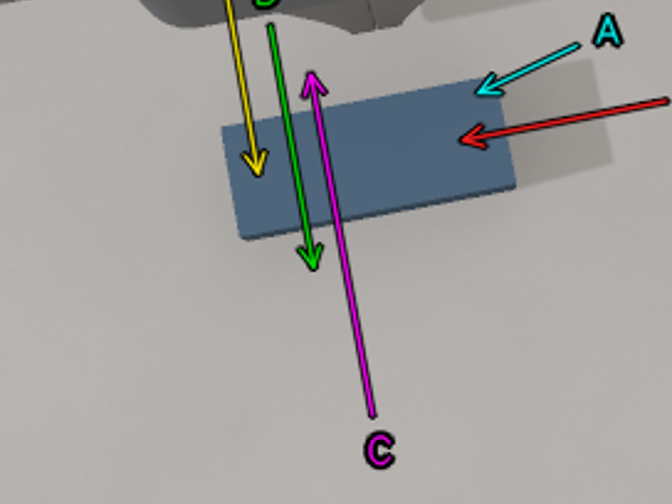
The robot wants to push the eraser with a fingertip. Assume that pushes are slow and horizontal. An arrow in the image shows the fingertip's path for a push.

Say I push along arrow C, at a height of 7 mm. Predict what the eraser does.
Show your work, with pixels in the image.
The push goes from (372, 415) to (310, 74).
In the image, it goes mostly up.
The center of mass is at (370, 159).
The push's line passes left of the center of mass.
Pushing up, left of the center of mass, turns it clockwise.
Answer: It slides, and turns clockwise by about 55° (seen from above).
